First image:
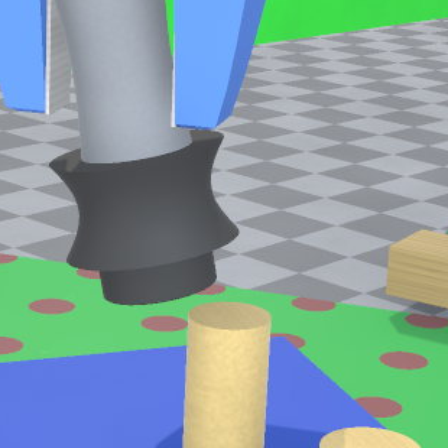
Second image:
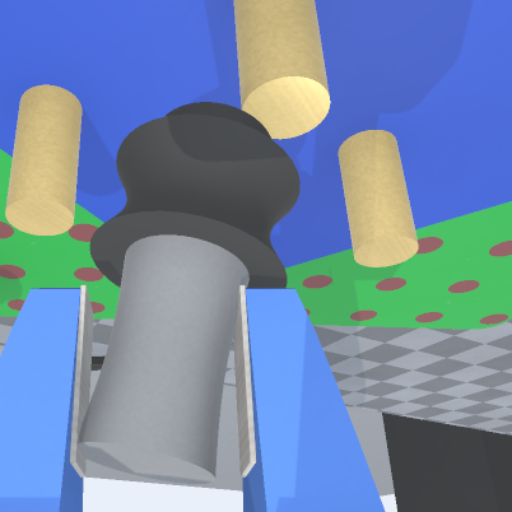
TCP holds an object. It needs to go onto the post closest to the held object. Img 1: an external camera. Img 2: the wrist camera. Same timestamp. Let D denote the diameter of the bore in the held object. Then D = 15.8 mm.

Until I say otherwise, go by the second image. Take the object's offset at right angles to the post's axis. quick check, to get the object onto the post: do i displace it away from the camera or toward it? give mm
toward the camera, 1.1 mm
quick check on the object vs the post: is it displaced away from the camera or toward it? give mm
away from the camera, 1.1 mm
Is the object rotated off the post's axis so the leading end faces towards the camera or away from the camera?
away
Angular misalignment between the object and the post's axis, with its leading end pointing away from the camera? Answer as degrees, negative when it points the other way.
2
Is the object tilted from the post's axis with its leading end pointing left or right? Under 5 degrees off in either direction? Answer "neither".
right
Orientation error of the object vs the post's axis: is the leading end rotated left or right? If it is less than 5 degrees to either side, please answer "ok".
right
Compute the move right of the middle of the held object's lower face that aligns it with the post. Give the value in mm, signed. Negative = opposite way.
13.0
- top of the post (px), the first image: [229, 315]
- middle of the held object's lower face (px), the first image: [160, 287]
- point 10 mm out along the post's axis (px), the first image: [232, 264]
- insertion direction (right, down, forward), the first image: [-0.05, 0.96, 0.26]
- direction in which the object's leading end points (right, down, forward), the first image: [0.15, 0.97, 0.21]
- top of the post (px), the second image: [285, 109]
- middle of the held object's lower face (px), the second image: [214, 144]
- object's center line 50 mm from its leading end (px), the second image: [155, 410]
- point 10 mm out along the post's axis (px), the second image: [290, 154]
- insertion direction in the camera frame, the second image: [0.00, -0.90, 0.43]
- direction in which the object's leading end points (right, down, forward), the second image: [0.21, -0.88, 0.42]
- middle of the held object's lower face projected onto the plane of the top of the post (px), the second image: [213, 123]
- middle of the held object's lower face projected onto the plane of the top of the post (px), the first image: [159, 313]
